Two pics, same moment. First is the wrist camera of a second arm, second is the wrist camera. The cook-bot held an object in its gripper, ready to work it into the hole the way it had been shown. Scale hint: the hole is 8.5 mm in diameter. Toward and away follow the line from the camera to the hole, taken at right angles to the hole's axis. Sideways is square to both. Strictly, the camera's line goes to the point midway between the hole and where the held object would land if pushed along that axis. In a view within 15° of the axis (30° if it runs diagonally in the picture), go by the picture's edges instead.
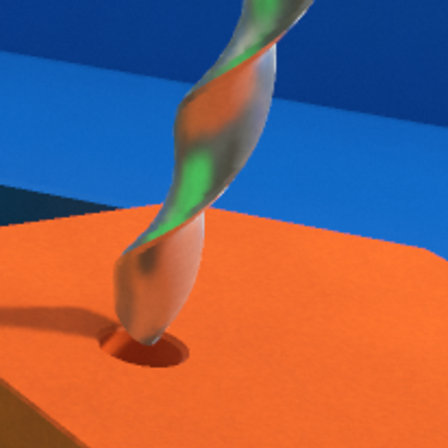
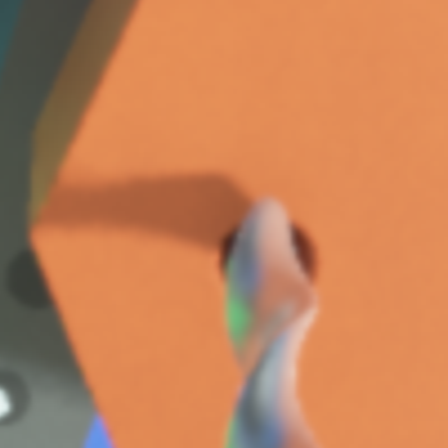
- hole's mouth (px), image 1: [142, 345]
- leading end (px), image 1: [135, 318]
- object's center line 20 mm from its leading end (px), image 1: [196, 172]
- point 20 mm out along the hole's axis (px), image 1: [193, 164]
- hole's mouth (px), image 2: [265, 265]
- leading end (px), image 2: [269, 232]
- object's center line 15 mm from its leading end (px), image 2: [272, 343]
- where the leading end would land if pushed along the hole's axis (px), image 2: [268, 227]
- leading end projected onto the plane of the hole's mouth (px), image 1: [132, 329]
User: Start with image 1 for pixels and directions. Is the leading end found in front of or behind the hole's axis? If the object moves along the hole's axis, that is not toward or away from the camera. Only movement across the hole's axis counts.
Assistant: behind
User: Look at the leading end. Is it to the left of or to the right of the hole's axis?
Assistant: left
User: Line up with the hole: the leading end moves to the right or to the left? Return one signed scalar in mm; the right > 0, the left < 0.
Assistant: 1.4
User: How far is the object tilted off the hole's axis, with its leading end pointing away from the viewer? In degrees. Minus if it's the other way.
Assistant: 17.9
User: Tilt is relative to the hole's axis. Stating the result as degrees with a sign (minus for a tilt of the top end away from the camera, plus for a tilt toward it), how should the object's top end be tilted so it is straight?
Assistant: -17.9°
